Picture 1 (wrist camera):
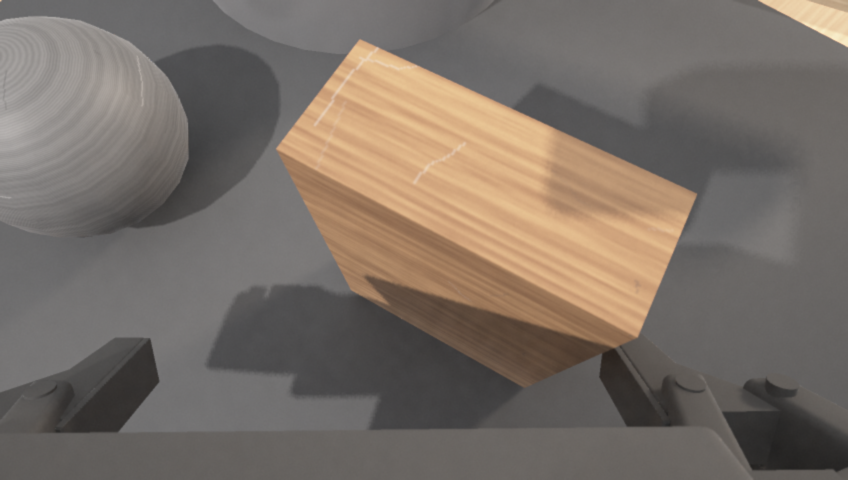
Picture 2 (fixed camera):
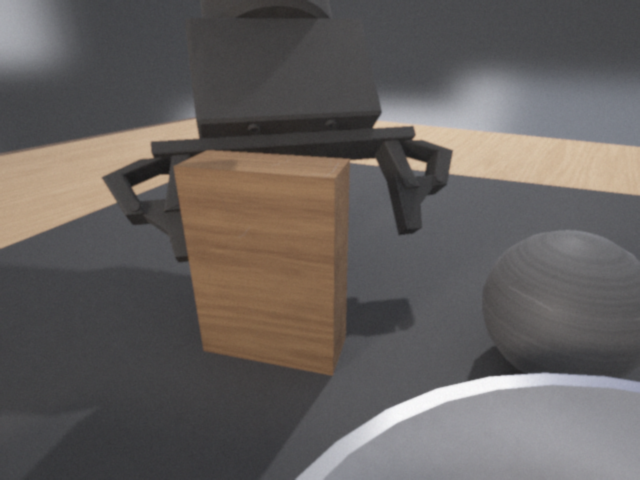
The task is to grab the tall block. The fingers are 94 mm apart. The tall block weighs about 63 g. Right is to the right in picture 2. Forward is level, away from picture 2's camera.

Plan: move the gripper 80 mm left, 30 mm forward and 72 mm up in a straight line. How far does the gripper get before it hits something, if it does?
All the way
